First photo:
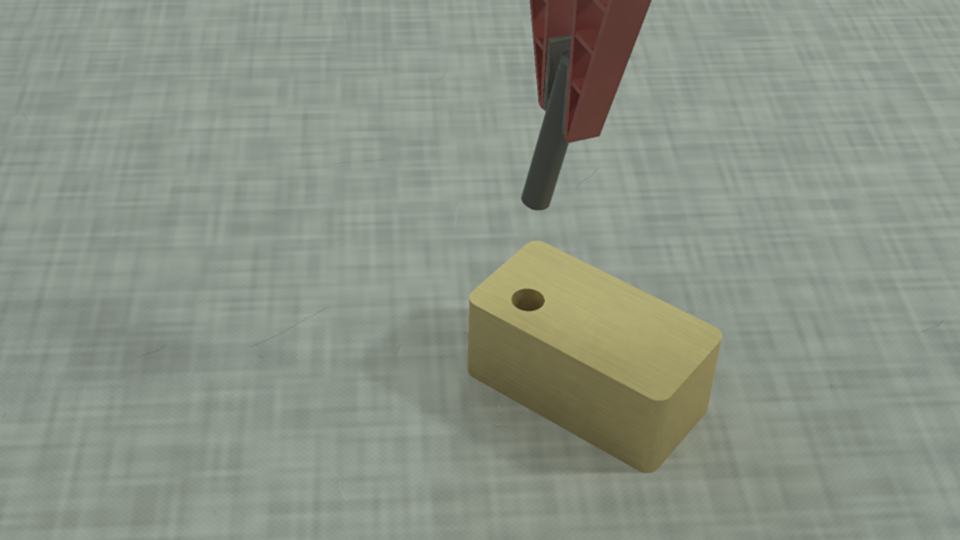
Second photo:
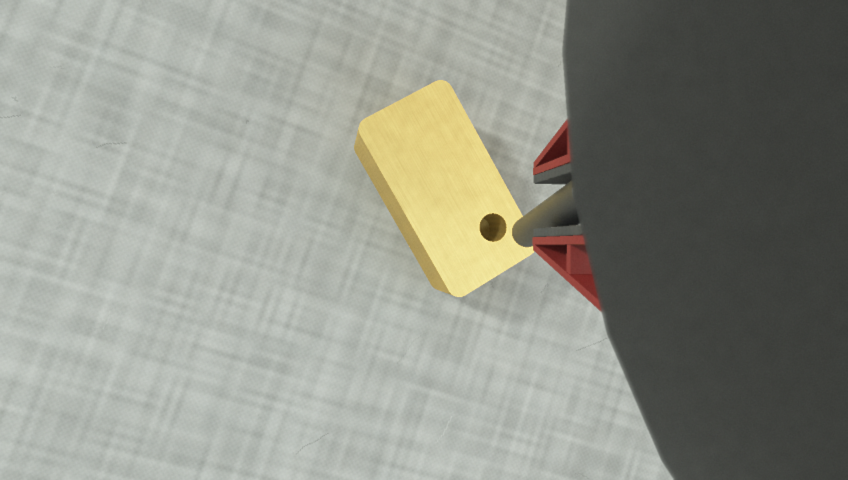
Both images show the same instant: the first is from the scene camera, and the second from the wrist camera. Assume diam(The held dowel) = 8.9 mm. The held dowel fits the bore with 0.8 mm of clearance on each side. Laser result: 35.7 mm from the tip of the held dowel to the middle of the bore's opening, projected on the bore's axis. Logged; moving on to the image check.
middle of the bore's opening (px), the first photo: x=527, y=299
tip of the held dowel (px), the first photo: x=534, y=202
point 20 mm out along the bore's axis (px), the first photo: x=531, y=251
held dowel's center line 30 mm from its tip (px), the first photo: x=558, y=124
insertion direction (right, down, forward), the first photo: [-0.02, 0.75, 0.66]
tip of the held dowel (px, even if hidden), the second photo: x=525, y=232
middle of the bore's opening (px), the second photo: x=493, y=227
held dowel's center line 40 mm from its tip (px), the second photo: x=572, y=205
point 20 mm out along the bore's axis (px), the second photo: x=512, y=224
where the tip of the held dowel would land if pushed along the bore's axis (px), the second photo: x=488, y=236
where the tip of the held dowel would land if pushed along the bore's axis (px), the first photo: x=529, y=291

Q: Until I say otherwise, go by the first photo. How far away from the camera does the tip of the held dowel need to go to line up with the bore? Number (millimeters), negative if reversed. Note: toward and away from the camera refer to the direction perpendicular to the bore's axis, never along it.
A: -3.7

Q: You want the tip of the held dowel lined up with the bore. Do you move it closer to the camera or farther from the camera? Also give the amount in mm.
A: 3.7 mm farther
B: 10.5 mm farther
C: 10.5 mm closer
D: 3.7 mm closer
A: D

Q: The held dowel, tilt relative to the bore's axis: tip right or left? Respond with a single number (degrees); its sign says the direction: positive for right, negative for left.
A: -9.7

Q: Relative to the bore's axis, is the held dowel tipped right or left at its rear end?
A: right

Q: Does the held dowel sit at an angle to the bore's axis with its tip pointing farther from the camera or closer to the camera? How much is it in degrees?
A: farther, 2.7 deg

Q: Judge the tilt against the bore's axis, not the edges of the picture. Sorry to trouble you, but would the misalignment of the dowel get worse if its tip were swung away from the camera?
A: Yes
